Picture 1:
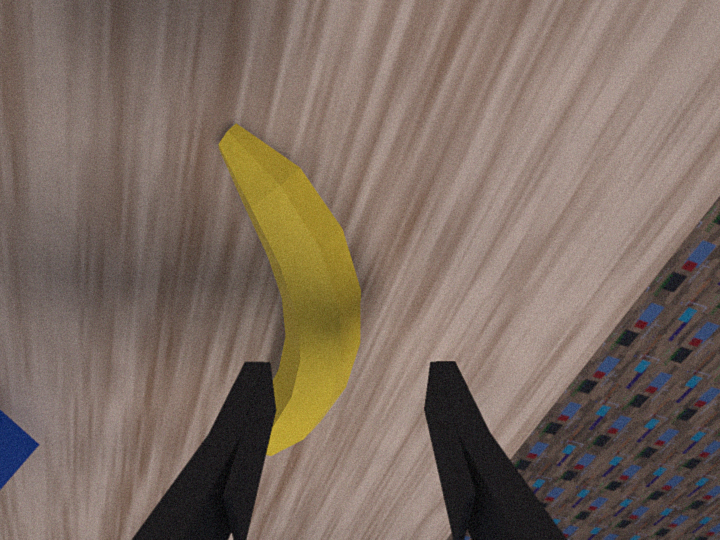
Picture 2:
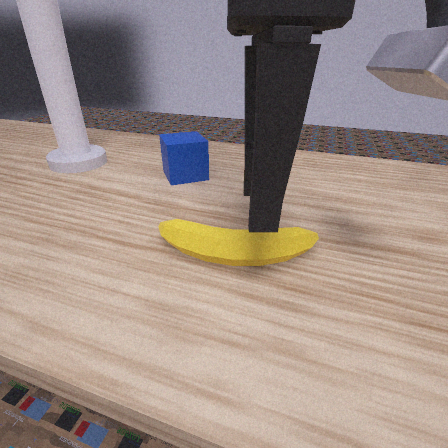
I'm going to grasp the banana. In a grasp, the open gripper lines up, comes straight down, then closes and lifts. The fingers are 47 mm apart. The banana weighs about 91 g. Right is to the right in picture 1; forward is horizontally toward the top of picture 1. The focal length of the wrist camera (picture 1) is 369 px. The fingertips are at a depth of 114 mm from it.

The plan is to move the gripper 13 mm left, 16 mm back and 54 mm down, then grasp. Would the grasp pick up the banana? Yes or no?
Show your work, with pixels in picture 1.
Open fingertips: [271, 327] and [374, 327]
Their height above the table: 7 mm
Way in: clear.
The fingers overlap it by 21 mm from their tips.
Width at the pads: 34 mm
Once gripped, the pads press on it about 5° from head-on.
Weight: about 91 g
Center of mass: [300, 335], 10 mm horizontally from the middle of where it's gripped
The pads can hold that.
Answer: Yes
